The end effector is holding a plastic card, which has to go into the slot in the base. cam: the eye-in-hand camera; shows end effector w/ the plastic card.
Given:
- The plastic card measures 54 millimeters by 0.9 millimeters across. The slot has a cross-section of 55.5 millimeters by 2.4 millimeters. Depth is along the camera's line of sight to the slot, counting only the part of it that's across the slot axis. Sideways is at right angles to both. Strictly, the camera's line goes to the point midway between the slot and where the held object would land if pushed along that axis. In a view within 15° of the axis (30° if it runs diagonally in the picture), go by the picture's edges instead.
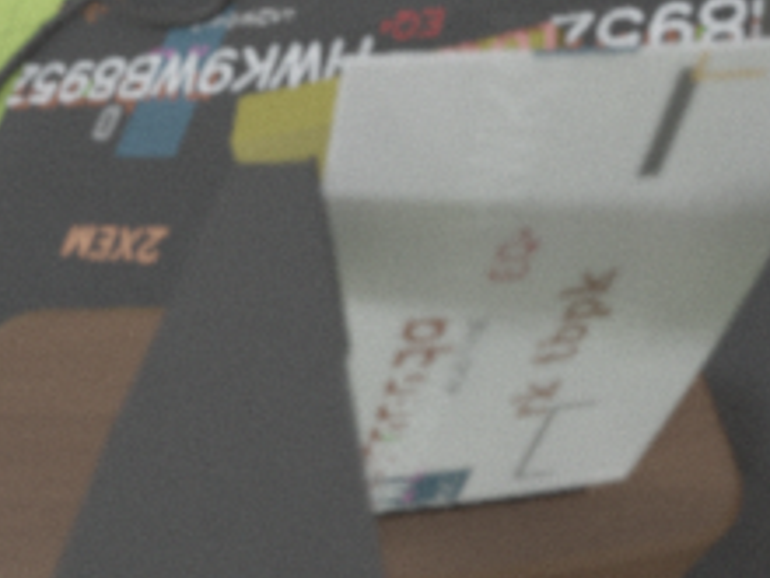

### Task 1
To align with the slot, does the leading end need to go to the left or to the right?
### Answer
Left

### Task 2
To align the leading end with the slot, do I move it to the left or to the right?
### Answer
Left

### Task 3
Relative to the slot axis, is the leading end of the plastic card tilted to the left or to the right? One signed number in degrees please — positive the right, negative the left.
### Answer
0

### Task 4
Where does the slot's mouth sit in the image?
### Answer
[408, 507]

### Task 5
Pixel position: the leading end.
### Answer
[450, 499]

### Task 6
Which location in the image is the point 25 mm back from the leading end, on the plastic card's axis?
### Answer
[493, 413]

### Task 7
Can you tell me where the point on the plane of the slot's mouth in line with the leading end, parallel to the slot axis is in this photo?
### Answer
[446, 507]
